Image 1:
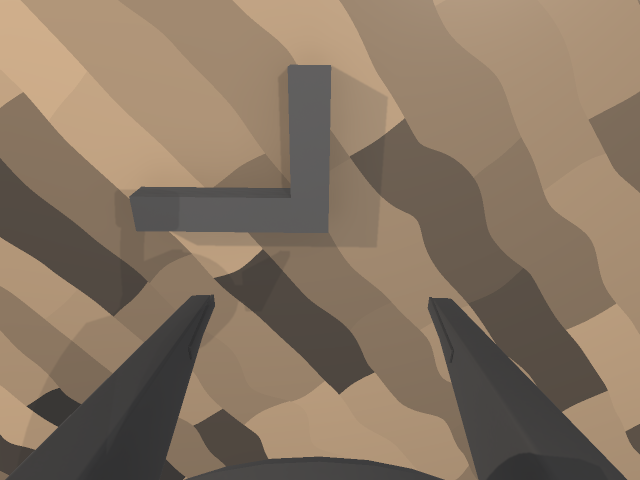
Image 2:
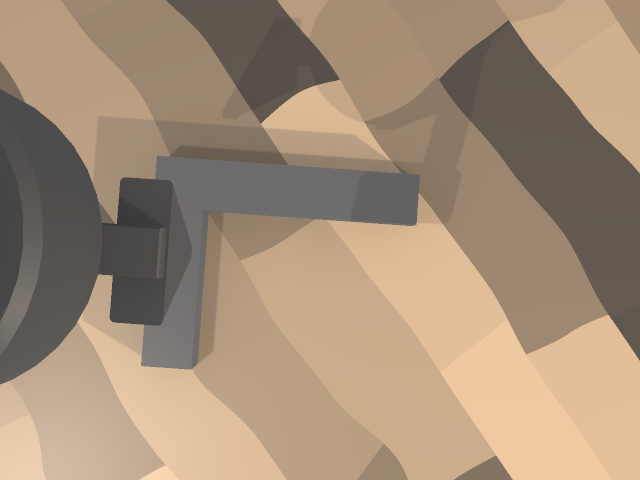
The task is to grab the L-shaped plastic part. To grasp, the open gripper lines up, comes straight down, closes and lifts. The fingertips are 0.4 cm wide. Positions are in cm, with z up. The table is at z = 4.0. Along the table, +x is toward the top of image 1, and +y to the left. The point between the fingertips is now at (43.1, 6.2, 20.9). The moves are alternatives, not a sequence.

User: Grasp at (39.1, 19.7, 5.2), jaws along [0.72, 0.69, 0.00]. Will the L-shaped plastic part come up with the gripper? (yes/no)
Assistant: no

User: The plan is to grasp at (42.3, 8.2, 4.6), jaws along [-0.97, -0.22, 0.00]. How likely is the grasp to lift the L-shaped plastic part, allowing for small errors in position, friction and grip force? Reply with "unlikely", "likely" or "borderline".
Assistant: unlikely

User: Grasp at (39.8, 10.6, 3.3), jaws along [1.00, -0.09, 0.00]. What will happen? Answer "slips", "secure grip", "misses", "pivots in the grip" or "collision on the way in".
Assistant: collision on the way in
